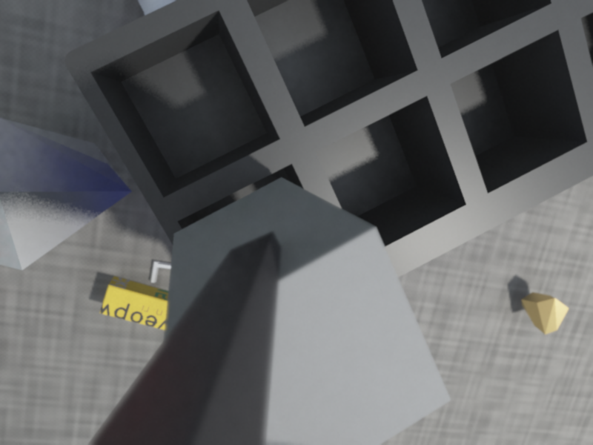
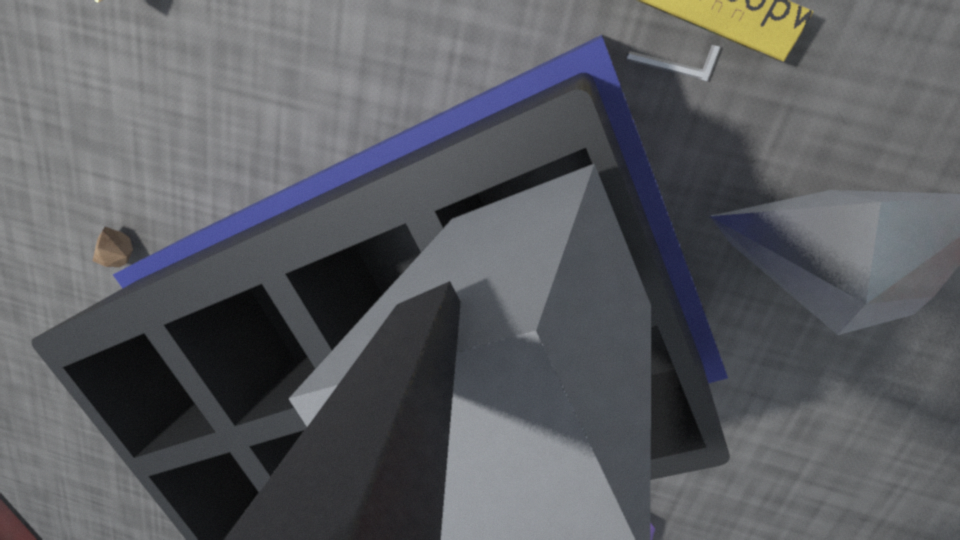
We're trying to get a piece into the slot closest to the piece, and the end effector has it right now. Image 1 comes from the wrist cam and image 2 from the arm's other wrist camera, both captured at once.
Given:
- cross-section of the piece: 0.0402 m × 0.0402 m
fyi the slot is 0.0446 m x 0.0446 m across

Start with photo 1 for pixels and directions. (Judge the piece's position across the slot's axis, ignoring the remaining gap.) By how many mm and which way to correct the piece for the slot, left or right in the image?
3.6 mm right

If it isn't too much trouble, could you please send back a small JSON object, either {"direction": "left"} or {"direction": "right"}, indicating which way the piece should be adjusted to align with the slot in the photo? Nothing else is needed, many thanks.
{"direction": "right"}

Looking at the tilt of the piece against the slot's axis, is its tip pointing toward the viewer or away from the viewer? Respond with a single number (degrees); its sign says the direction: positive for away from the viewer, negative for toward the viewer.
+1

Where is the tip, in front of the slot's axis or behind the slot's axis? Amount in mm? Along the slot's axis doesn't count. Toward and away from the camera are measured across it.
0.0 mm

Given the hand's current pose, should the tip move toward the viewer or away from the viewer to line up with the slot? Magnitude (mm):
0.0 mm

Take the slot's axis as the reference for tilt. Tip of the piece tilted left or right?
Left

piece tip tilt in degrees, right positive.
-5

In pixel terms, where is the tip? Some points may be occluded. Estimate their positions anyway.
[255, 255]

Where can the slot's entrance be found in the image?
[263, 246]

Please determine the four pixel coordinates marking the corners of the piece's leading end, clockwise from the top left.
[174, 233], [281, 177], [328, 274], [231, 329]

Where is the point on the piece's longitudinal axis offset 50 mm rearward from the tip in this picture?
[287, 312]

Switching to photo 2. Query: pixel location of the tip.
[549, 261]

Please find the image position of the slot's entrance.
[539, 253]

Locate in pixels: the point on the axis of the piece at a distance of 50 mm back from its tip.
[507, 369]

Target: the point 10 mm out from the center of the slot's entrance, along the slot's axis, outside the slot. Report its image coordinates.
[535, 267]

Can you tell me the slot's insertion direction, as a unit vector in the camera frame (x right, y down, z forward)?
[0.19, -0.40, 0.90]

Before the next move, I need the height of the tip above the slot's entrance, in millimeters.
7.3 mm

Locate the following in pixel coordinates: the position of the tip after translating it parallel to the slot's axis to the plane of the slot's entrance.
[552, 251]

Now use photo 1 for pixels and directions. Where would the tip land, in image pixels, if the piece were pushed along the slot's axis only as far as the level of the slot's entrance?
[254, 249]

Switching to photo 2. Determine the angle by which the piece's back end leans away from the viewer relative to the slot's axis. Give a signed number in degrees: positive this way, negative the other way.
+2

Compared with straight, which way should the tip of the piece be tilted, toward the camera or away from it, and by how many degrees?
Away from the camera, 2°
